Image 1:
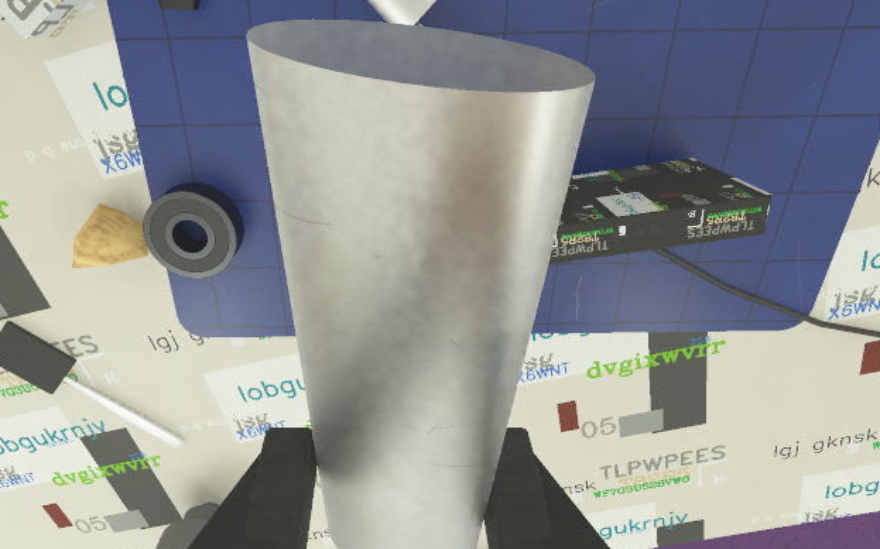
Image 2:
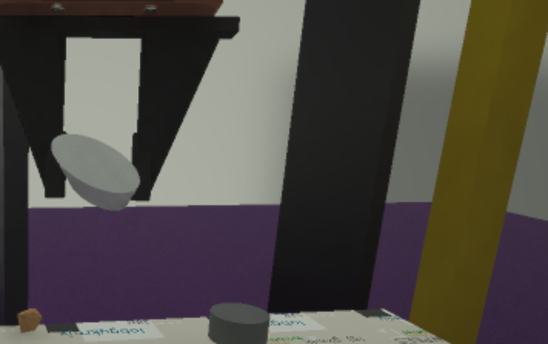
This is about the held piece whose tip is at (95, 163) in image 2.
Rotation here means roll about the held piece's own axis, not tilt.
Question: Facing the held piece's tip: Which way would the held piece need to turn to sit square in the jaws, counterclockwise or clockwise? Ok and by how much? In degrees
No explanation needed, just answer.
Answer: Counterclockwise, 26°
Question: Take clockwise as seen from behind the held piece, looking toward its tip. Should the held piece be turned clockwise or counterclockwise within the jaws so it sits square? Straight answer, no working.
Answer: Clockwise
